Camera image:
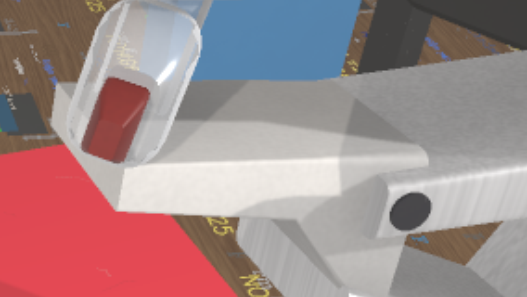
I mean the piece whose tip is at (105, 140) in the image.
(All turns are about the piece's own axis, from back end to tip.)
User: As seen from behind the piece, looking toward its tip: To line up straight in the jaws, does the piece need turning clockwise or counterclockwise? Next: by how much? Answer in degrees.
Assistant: 10° clockwise
